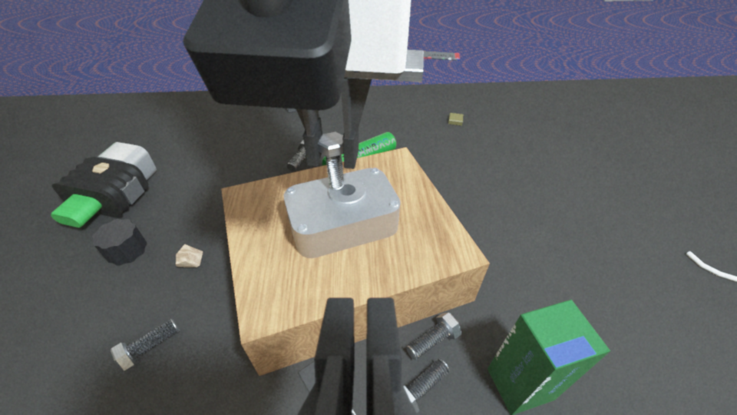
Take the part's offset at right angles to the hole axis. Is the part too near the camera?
No
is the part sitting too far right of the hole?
no
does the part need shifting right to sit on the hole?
yes
